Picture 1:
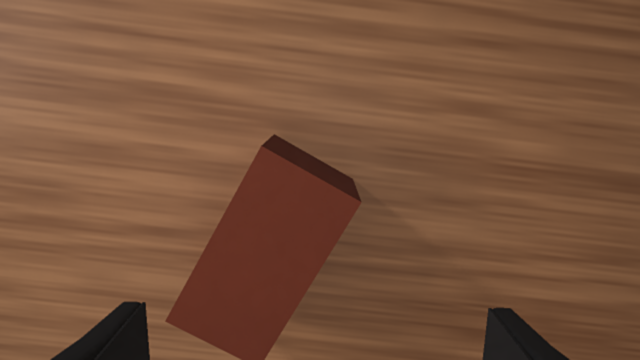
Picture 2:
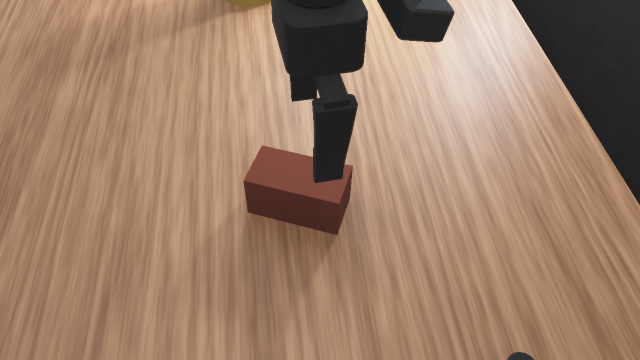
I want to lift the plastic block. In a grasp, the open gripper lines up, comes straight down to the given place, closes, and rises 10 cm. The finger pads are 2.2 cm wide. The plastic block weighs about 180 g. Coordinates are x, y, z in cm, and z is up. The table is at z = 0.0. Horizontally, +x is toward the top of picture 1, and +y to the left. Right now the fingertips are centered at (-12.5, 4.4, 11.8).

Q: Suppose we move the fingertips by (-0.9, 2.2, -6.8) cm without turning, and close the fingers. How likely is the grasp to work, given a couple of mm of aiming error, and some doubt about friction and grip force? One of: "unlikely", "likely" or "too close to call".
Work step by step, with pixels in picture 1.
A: Open fingertips: (165, 265) and (368, 268)
Their height above the table: 5.0 cm
Way in: clear.
Between the pads: nothing. They close 0.3 cm short of it.
Answer: unlikely

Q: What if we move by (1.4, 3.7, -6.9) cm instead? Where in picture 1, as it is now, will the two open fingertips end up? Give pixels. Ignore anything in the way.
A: (125, 212) and (333, 215)

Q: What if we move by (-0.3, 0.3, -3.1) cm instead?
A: (178, 293) and (436, 297)

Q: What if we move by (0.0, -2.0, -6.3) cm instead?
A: (262, 248) and (473, 252)
